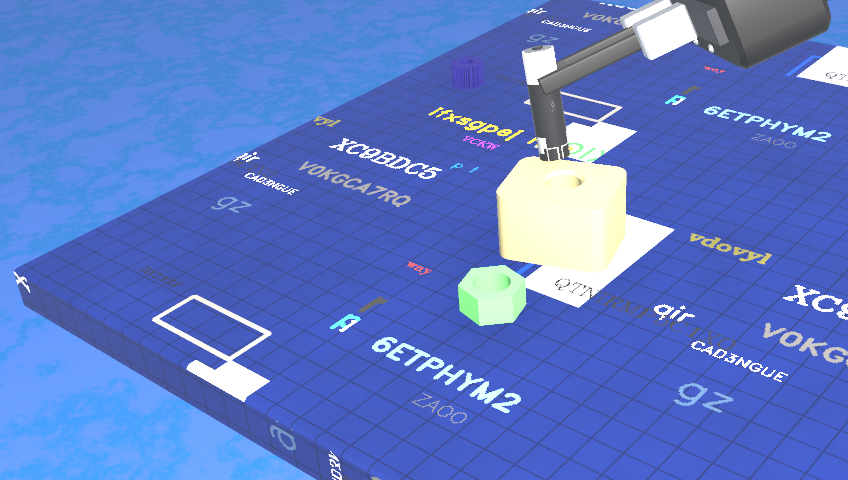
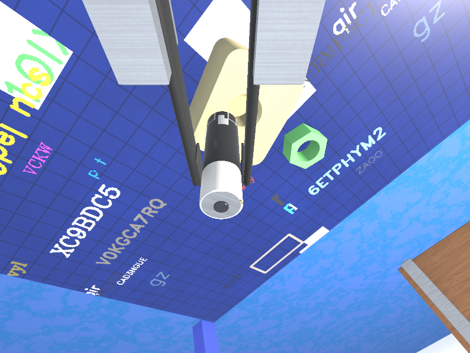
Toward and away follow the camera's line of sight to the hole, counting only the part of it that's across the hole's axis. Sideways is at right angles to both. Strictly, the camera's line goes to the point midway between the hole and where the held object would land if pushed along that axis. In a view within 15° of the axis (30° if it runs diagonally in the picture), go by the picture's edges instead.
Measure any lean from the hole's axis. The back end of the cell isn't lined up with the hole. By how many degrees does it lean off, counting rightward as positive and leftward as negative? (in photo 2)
-13°

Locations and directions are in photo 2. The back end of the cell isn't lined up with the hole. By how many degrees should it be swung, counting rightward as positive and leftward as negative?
+13°

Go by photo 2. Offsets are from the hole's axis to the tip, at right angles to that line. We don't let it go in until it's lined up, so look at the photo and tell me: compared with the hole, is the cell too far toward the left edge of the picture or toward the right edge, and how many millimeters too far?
Toward the left edge, 14.9 mm

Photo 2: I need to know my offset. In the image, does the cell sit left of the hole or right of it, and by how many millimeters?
Left of it, 14.9 mm

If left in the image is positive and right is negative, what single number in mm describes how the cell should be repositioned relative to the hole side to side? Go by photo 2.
-14.9 mm
